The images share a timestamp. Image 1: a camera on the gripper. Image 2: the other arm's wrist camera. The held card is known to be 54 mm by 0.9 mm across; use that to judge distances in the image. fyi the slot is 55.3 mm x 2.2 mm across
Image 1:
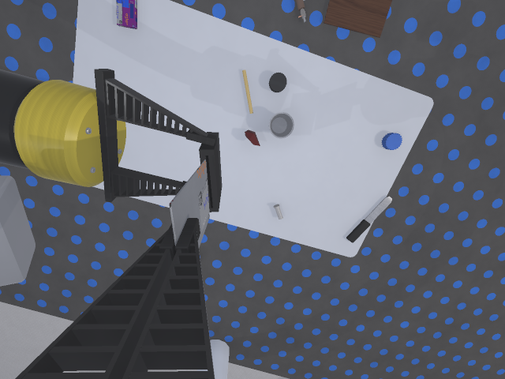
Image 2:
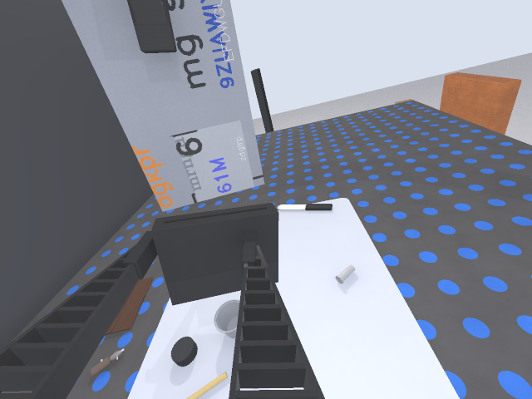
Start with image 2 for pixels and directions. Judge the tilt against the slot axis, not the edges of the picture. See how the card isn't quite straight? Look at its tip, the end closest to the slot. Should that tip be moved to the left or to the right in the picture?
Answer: Left

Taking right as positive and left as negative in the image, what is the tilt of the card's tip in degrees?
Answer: 9.3°

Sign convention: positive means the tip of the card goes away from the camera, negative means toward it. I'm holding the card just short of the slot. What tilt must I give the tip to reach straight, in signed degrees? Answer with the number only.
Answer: -2.6
